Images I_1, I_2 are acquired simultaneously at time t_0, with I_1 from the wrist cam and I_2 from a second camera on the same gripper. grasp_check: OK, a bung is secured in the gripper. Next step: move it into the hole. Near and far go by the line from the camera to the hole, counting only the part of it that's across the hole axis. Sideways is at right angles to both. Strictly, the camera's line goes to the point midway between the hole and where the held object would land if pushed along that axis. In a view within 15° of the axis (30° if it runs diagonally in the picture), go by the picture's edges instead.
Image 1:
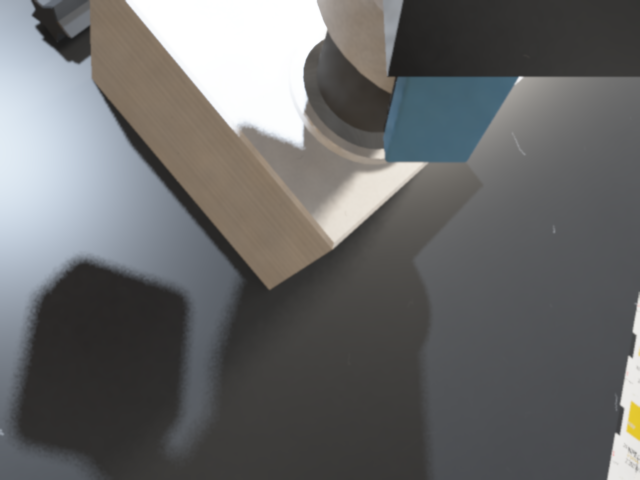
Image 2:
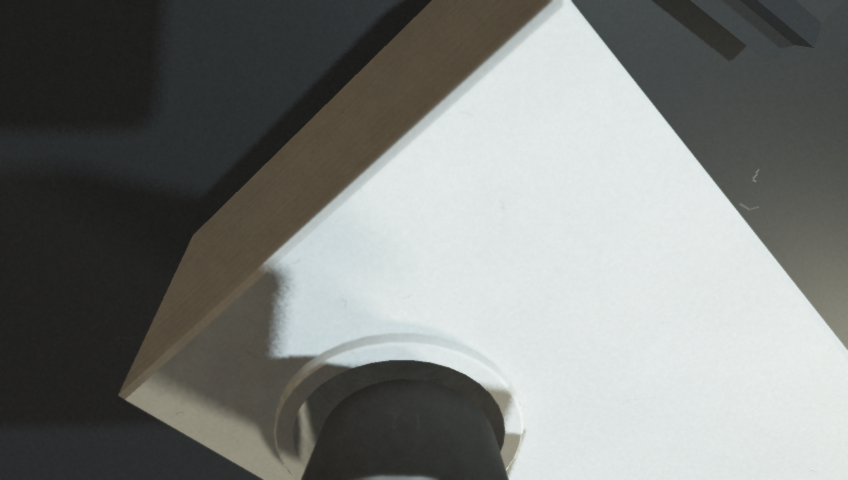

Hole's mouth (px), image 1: [362, 90]
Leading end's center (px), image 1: [367, 83]
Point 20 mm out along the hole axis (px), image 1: [405, 40]
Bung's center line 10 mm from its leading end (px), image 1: [384, 60]
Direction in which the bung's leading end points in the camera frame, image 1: [-0.30, 0.25, 0.92]
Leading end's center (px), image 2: [407, 450]
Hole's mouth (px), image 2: [399, 439]
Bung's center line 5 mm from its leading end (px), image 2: [406, 474]
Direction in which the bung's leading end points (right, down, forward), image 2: [0.01, -0.44, 0.90]
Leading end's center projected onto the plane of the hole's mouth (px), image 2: [407, 441]
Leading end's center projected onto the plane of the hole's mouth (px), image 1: [364, 87]
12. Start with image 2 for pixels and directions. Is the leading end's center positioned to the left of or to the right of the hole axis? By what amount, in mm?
Right, 1.2 mm
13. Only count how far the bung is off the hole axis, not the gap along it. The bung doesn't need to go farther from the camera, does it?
No, it doesn't.
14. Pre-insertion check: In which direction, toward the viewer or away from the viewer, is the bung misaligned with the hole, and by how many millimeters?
Away from the viewer, 0.6 mm
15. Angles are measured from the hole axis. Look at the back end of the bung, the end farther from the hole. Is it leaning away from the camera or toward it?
Toward it
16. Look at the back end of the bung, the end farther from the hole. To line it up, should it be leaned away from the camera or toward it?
Away
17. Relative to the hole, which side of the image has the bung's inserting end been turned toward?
Right
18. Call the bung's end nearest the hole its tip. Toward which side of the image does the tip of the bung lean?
Right
